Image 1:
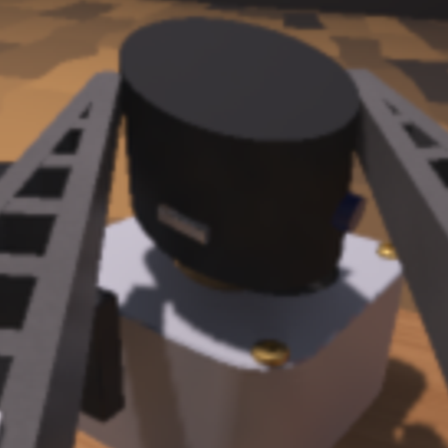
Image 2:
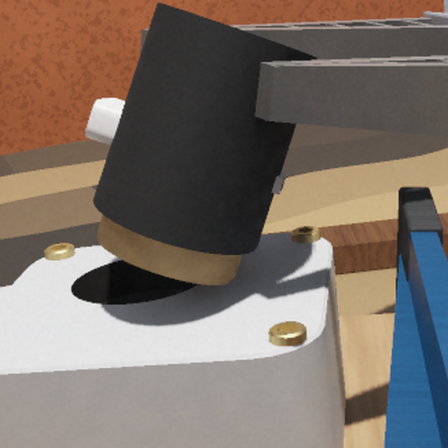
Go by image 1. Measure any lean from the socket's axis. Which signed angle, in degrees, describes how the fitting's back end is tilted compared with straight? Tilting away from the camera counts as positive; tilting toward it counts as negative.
-25°

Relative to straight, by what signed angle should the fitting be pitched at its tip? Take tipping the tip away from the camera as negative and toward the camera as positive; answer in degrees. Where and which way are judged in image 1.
+25°

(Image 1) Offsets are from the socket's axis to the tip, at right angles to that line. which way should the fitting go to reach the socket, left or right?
right

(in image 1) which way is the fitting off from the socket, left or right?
left

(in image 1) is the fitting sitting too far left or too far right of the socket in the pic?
too far left

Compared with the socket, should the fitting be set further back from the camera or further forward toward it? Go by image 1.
Further back

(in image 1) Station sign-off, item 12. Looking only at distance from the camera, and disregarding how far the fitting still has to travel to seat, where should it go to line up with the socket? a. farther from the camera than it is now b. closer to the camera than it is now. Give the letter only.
a

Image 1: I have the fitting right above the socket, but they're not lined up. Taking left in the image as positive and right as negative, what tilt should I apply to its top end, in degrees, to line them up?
-3°

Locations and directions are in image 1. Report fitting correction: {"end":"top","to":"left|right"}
{"end":"top","to":"right"}
